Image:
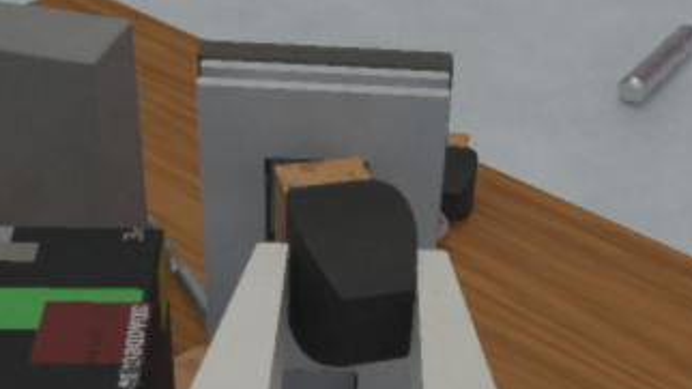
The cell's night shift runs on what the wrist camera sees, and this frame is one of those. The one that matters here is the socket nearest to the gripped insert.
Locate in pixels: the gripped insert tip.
(315, 196)
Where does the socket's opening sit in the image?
(315, 203)
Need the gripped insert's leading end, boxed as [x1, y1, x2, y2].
[275, 157, 356, 235]
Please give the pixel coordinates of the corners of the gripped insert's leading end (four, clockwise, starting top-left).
(275, 165), (356, 157), (353, 225), (275, 235)
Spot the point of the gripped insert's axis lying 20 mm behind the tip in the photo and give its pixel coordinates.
(347, 267)
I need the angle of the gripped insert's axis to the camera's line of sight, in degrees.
36
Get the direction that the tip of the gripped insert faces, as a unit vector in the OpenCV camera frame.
[-0.29, -0.62, 0.73]
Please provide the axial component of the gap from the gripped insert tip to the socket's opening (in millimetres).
3.0
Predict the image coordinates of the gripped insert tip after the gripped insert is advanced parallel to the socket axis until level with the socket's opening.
(316, 186)
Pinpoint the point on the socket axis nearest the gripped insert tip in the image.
(315, 213)
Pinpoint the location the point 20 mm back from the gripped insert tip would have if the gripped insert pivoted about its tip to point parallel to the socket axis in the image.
(309, 269)
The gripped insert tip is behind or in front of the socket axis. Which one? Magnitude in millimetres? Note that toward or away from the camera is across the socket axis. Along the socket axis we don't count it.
3.3 mm in front
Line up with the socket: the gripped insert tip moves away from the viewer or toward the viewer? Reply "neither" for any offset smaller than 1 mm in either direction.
Away
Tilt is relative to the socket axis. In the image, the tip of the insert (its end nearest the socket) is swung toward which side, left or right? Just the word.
left
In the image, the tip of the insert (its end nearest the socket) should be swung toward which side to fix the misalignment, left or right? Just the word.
right
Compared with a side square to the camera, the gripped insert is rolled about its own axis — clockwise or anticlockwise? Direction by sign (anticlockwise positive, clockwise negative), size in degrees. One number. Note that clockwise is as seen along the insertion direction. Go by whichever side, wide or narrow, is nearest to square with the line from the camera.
-21
